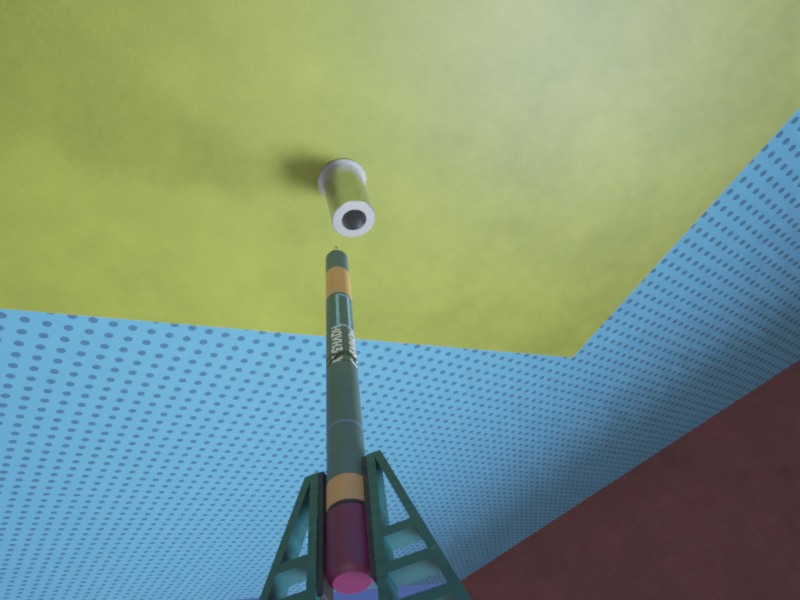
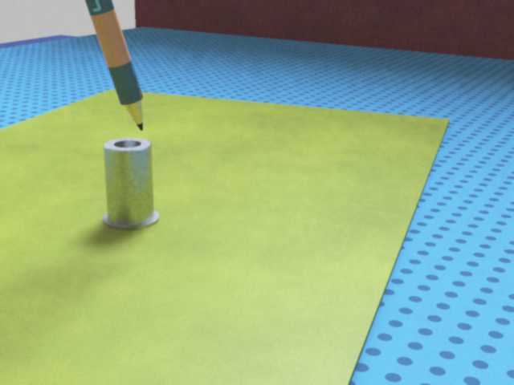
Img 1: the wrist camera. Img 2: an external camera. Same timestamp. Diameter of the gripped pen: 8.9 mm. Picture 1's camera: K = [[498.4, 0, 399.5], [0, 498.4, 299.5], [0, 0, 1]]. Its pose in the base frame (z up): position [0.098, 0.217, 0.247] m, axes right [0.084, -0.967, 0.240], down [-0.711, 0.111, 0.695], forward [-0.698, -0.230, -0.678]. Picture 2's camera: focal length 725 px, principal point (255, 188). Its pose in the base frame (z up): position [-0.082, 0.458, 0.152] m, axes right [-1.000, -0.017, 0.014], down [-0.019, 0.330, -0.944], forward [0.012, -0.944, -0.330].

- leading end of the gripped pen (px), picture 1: (336, 247)
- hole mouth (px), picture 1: (354, 220)
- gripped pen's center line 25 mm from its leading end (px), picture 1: (337, 274)
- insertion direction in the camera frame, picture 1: [-0.24, -0.69, 0.68]
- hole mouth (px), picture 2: (127, 144)
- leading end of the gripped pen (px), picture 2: (141, 130)
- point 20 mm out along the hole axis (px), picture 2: (125, 94)
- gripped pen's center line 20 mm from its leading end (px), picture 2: (125, 81)
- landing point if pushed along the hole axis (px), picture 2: (142, 150)
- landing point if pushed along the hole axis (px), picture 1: (333, 235)

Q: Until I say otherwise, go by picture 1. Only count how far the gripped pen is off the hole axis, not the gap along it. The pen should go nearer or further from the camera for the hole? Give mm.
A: Nearer, 5.3 mm.

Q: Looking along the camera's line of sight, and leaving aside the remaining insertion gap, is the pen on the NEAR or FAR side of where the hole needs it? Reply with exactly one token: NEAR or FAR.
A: FAR

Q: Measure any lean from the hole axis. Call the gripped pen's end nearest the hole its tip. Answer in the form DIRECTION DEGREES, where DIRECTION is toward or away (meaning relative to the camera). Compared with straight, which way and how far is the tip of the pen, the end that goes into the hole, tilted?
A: away 16

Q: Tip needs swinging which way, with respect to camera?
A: Toward the camera.

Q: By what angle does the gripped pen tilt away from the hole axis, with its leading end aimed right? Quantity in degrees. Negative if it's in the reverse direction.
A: 4

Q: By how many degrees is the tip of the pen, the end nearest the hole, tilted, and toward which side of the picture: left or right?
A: 4° to the right

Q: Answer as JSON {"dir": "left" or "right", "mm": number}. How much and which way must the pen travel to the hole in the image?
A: {"dir": "right", "mm": 10.4}

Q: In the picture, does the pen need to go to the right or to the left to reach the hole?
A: It needs to go to the right.

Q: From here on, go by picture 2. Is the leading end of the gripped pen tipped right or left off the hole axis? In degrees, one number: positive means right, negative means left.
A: 15

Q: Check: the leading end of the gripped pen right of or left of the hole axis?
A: right

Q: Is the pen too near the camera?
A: Yes

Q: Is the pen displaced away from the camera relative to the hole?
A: No
